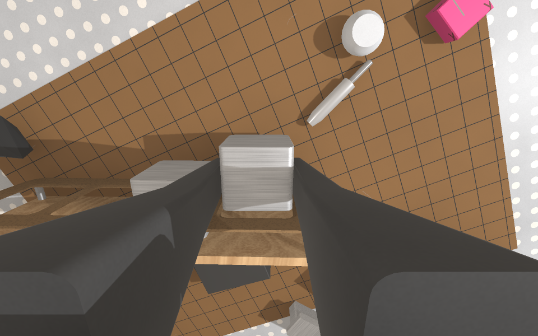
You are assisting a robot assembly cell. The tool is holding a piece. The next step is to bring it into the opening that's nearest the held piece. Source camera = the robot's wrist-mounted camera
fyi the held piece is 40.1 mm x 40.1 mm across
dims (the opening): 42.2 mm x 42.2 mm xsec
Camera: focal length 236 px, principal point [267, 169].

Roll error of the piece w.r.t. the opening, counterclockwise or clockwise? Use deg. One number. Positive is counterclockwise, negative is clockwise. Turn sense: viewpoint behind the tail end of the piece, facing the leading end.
2
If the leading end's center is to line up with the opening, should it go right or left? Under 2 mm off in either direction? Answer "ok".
ok
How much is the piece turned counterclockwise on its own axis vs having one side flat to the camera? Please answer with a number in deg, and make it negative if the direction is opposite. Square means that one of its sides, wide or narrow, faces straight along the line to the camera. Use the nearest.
-2
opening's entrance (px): [258, 200]
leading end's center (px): [258, 196]
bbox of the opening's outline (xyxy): [218, 187, 293, 217]
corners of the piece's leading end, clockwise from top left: [232, 185], [287, 185], [292, 211], [221, 211]
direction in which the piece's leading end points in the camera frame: [0.00, 0.95, 0.30]
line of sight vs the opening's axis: 64°
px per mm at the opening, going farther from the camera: 0.7
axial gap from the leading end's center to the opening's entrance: 2 mm
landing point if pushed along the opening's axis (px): [258, 199]
